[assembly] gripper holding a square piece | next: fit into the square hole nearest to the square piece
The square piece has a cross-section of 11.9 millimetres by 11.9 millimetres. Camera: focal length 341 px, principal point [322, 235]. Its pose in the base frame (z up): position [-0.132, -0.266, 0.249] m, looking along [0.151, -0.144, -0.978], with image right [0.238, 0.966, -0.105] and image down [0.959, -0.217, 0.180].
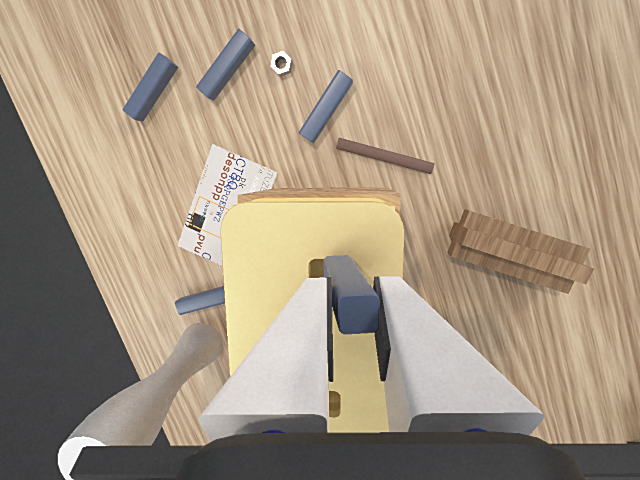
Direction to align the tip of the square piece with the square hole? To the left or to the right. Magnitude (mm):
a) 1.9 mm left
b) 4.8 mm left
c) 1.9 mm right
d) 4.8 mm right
b
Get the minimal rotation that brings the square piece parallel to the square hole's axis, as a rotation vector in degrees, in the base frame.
[10, -2, 0]
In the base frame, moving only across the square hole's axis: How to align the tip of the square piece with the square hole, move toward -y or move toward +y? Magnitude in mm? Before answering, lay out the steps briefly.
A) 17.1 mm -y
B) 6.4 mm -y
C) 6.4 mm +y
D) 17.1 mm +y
Move to the right ≈ -4.8 mm, along [0.48, 0.88, 0.00]
Move further from the camera ≈ 4.6 mm, along [0.88, -0.48, 0.00]
y: -4.8 × 0.88 + 4.6 × -0.48 = -6.4 mm
Answer: B
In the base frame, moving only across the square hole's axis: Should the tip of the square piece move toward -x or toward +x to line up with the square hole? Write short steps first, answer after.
Move to the right ≈ -4.8 mm, along [0.48, 0.88, 0.00]
Move further from the camera ≈ 4.6 mm, along [0.88, -0.48, 0.00]
x: -4.8 × 0.48 + 4.6 × 0.88 = 1.7 mm
Answer: +x
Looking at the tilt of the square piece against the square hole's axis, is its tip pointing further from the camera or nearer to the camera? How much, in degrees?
further, 3°
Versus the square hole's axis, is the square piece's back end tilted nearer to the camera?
yes
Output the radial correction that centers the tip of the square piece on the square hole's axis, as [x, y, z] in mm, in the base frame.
[1.8, -6.4, 0.0]
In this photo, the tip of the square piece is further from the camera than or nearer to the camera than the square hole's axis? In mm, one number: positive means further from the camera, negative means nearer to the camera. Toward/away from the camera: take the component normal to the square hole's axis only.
-4.6
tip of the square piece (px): [337, 269]
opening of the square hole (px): [324, 274]
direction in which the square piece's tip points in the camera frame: [-0.08, -0.17, 0.98]
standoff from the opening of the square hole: 2.1 mm
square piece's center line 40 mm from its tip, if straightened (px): [329, 305]
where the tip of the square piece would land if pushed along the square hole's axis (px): [338, 267]
